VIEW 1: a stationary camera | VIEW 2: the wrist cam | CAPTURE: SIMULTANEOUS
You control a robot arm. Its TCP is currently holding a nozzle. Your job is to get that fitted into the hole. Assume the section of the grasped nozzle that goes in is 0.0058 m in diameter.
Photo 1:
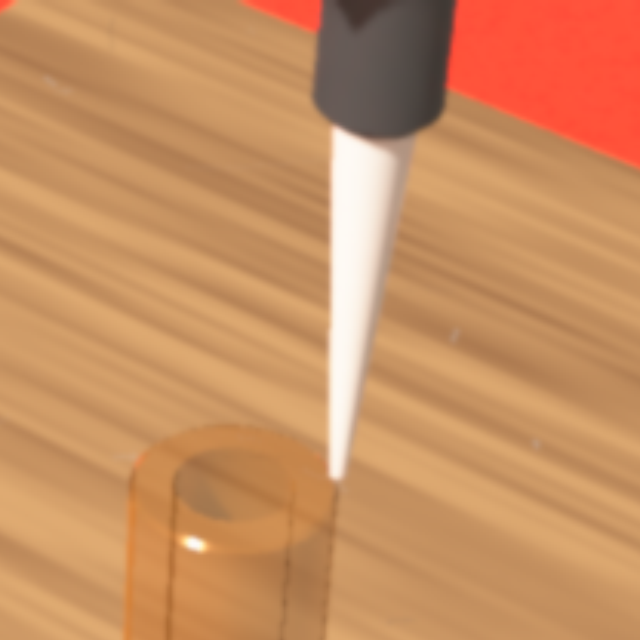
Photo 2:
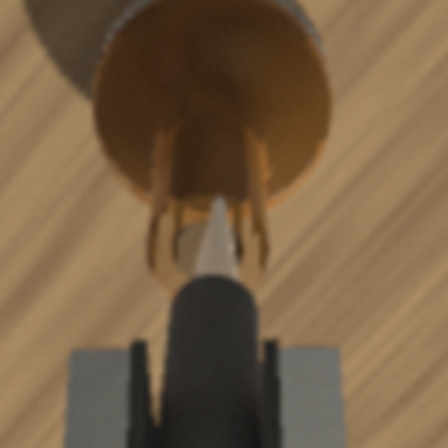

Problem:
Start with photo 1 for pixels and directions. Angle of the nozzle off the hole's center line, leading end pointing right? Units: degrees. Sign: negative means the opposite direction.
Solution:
-1
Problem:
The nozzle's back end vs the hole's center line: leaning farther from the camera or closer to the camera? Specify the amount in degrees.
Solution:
1° farther
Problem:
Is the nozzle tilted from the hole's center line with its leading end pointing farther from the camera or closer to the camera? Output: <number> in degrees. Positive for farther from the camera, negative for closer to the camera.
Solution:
-1
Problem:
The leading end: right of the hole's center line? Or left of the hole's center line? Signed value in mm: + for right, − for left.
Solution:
7.5
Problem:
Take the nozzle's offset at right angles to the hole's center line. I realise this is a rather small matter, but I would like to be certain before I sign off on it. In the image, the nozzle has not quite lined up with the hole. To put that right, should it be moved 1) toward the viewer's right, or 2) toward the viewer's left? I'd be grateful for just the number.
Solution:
2
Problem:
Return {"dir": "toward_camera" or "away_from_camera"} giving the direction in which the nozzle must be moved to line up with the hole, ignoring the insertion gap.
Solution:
{"dir": "away_from_camera"}
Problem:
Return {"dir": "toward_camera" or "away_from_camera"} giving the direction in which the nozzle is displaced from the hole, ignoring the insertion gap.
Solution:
{"dir": "toward_camera"}
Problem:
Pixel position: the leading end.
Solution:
(338, 474)
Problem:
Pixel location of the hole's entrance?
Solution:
(233, 484)
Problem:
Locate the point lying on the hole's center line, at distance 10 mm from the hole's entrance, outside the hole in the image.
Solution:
(240, 372)
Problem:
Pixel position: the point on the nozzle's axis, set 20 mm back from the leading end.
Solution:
(363, 239)
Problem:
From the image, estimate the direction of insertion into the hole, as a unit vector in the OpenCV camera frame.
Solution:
[-0.02, 0.74, 0.67]
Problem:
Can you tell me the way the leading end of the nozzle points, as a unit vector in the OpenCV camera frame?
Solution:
[-0.03, 0.75, 0.66]
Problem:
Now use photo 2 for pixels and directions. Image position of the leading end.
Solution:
(219, 202)
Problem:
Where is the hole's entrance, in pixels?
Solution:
(207, 251)
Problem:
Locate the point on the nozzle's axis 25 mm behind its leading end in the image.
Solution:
(215, 290)
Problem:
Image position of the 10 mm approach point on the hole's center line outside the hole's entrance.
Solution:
(206, 286)
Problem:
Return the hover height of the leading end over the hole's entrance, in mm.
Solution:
2.2
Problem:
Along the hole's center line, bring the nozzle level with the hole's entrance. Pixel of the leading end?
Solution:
(219, 195)
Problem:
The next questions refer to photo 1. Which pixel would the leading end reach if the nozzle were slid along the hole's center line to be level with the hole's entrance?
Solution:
(336, 497)
